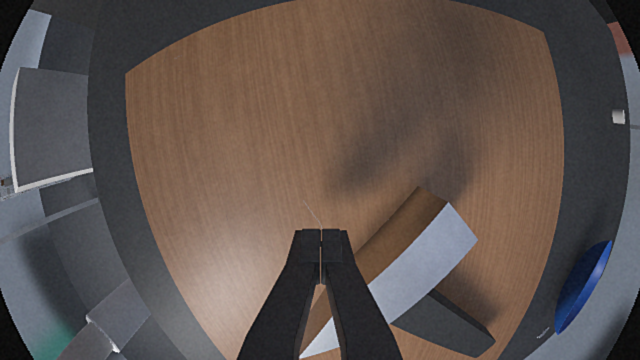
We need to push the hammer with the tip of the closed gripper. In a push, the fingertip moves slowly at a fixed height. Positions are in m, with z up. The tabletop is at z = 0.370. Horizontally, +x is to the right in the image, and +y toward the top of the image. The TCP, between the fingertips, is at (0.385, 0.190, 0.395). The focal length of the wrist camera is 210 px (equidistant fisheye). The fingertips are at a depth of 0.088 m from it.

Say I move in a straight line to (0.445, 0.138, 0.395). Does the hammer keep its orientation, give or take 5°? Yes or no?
Yes
